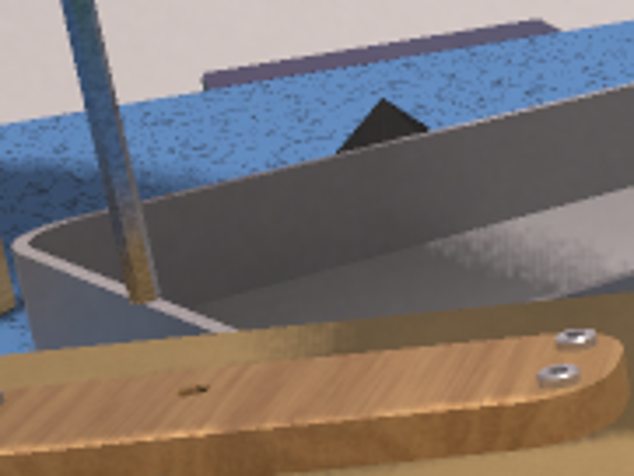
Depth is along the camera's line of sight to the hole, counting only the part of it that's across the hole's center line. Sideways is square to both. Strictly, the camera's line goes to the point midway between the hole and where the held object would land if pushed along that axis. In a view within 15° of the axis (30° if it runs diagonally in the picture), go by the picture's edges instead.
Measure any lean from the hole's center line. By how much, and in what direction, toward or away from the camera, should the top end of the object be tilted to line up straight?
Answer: 6° away from the camera

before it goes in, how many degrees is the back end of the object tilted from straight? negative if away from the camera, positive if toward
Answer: +6°

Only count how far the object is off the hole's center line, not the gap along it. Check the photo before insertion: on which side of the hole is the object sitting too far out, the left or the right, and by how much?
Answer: The left, 2.6 mm

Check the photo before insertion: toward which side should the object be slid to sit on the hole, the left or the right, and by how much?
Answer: The right, 2.6 mm

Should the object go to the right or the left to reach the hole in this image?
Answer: The right
